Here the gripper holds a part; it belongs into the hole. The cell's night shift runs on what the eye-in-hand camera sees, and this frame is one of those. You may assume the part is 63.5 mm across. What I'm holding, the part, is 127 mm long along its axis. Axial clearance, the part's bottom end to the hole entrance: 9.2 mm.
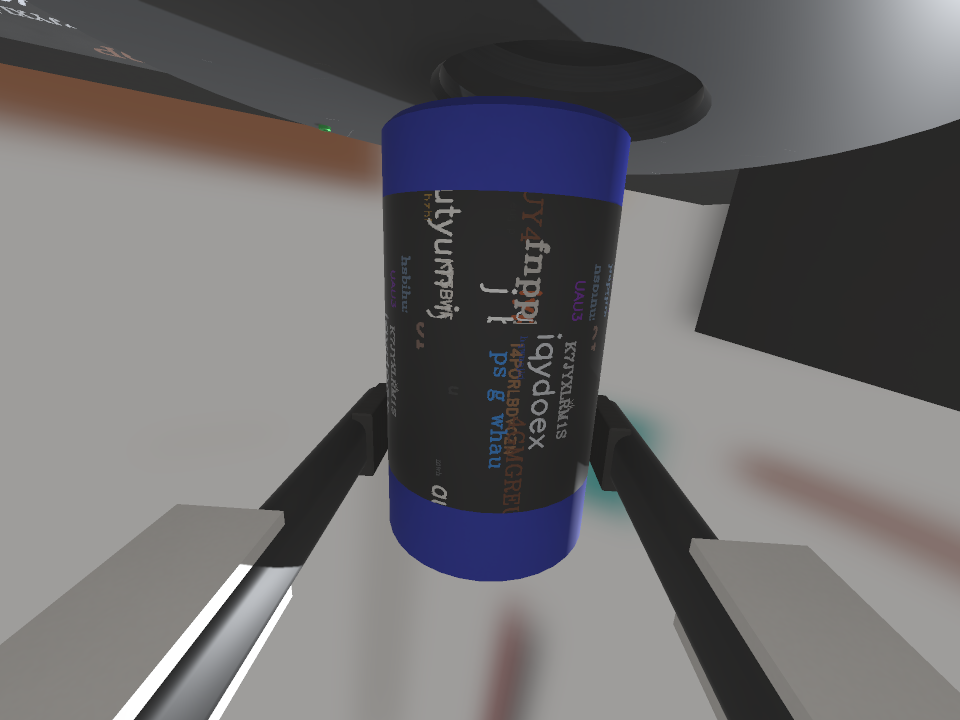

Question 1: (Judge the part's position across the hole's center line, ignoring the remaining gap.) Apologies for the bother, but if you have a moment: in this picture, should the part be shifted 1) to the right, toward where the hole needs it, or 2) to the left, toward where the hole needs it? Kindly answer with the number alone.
1
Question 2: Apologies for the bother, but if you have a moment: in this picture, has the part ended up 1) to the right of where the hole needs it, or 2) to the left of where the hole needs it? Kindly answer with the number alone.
2
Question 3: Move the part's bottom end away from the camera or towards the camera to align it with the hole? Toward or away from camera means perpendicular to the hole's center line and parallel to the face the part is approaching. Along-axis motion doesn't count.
Away
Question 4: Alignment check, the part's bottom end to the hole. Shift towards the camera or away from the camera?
Away
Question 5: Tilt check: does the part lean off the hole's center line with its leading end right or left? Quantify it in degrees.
Left, 5°
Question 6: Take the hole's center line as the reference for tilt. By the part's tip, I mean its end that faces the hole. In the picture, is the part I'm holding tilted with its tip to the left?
Yes
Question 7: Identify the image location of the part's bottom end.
[504, 136]
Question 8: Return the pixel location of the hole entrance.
[563, 107]
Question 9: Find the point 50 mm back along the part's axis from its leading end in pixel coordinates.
[494, 323]
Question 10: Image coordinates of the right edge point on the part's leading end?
[619, 139]
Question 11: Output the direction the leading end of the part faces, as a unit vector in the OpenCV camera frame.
[0.04, -0.96, -0.27]
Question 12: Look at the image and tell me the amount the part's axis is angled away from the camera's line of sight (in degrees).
77°
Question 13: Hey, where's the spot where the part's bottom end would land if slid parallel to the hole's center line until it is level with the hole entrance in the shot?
[509, 97]
